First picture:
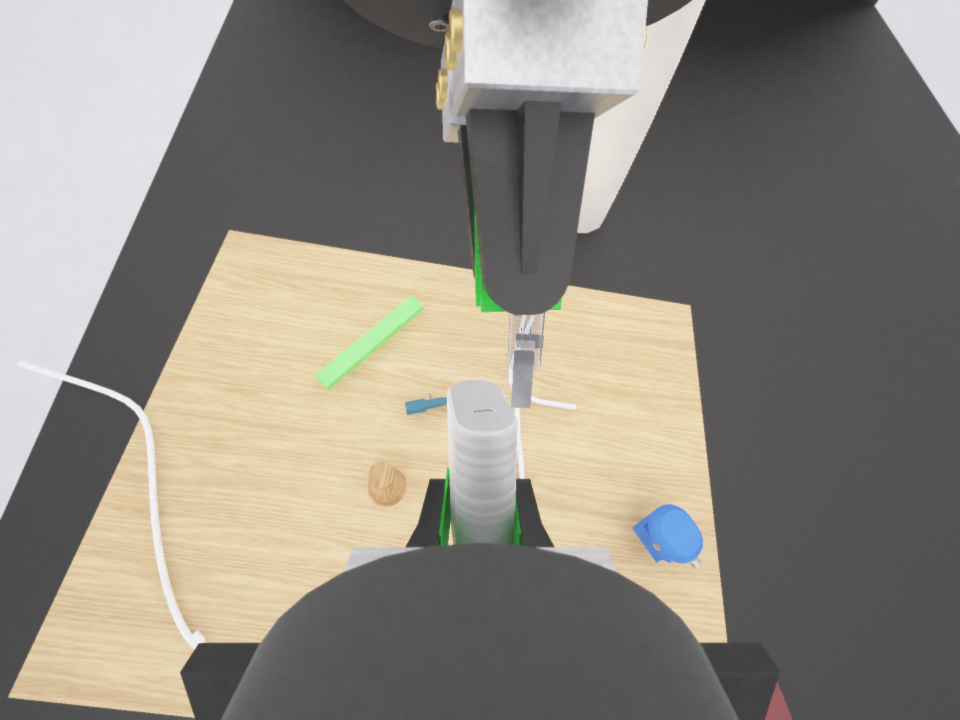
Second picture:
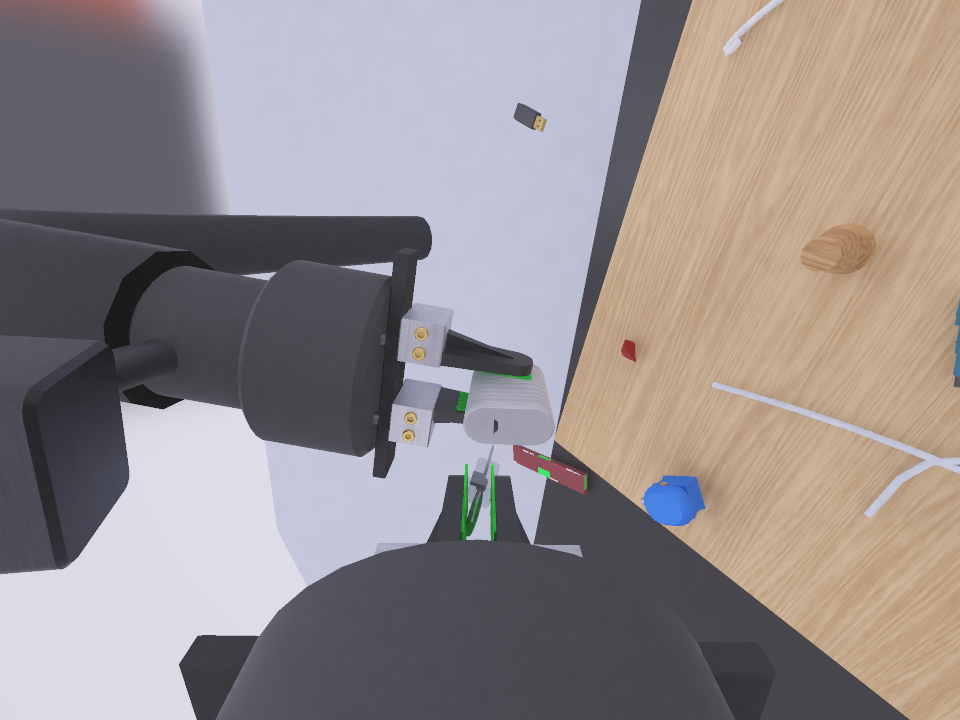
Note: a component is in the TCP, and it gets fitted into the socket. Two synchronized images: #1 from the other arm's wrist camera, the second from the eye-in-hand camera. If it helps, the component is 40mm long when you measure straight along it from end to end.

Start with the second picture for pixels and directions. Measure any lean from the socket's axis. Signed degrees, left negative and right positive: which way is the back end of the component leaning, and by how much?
-7°

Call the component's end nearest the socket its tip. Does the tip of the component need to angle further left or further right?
Further left

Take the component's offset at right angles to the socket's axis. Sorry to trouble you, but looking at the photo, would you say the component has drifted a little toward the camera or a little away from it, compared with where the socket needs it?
away
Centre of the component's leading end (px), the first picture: (520, 407)
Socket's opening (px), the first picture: (483, 410)
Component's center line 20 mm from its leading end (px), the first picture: (525, 331)
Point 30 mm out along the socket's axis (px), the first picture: (483, 288)
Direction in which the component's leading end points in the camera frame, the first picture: [-0.02, 0.90, 0.44]
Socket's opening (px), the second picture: (495, 426)
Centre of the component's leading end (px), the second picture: (491, 450)
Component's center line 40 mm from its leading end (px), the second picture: (469, 527)
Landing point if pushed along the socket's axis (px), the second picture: (491, 449)
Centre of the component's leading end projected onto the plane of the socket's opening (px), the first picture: (520, 409)
